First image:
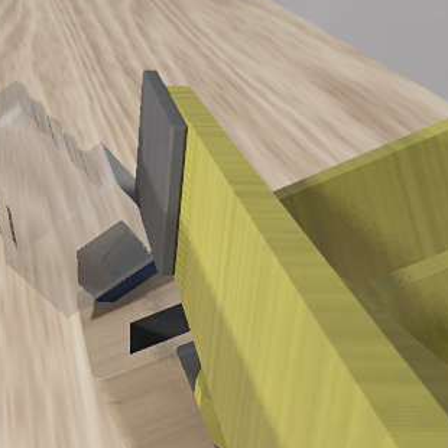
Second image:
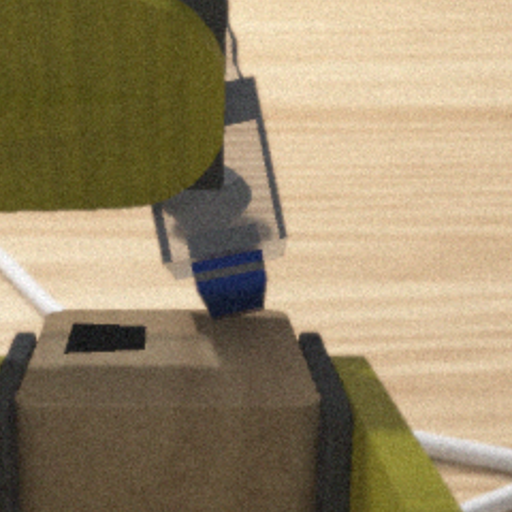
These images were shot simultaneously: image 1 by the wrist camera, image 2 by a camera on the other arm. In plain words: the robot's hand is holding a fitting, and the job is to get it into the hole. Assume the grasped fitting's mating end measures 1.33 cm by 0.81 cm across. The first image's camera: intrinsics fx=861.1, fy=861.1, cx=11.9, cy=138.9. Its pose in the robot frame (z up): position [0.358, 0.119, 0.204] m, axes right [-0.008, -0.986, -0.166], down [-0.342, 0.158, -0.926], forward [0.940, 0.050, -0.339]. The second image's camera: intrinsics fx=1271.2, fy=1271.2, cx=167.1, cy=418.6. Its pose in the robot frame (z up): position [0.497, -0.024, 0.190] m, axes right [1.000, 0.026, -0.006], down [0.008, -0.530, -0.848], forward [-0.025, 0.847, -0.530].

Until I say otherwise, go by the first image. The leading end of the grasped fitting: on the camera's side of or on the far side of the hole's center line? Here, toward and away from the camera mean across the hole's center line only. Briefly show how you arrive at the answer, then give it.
The first image: tip at [131, 277], hole at [164, 324]
The second image: tip at [238, 313], hole at [107, 337]
Let g be the gap along the axis, d the offset away from the first image's camera, and s the offset to the right in the first image
s ≈ -2.0 mm
In the first image it looks 10.3 mm out along the axis: 0.83 g + 0.55 d = 10.3
In the second image it looks 15.4 mm across the axis (right is positive): 1.0 d - 0.01 s = 15.4
Solving: g = 2.2 mm, d = 15.4 mm
Answer: far side

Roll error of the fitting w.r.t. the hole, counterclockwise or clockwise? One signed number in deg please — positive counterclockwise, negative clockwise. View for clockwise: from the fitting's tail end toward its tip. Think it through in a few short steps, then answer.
Across its tip, its midline runs from [110, 291] to [152, 263]
Matched to the hole, that would run from [111, 292] to [152, 262]
So it's rolled about 2° clockwise
Answer: -2

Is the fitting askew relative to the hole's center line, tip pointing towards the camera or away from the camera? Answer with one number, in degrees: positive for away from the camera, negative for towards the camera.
12

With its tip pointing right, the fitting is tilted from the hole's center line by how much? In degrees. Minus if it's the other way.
17

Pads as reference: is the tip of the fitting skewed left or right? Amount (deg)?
40 degrees right

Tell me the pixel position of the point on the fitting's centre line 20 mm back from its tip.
[68, 214]

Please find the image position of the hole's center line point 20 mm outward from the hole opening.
[123, 228]

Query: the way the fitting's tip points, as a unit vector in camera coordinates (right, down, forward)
[0.63, 0.63, 0.46]

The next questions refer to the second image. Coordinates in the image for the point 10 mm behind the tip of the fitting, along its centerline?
[221, 229]

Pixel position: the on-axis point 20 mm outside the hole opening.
[104, 161]

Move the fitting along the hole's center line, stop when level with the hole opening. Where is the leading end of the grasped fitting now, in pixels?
[238, 332]

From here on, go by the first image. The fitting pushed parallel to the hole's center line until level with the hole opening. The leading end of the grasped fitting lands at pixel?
[135, 286]

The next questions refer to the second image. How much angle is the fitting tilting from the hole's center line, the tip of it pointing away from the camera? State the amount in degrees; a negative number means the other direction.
-17

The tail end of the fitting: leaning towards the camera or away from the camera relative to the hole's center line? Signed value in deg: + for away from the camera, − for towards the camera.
17
